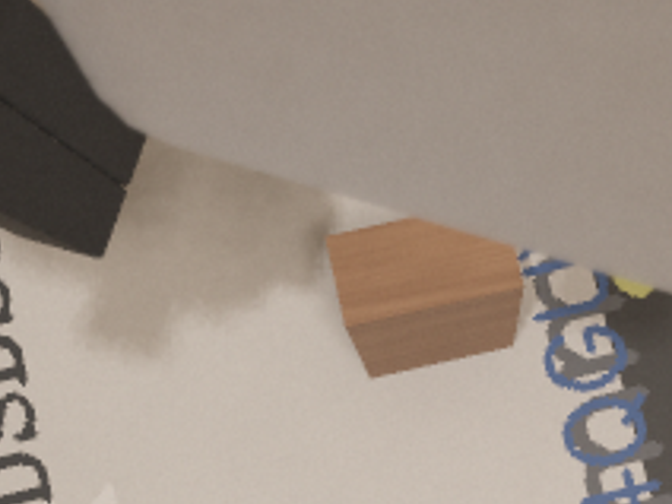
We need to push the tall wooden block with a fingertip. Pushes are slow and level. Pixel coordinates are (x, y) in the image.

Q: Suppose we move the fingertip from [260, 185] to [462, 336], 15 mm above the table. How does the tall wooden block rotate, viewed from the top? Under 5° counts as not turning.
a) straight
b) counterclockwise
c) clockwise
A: b
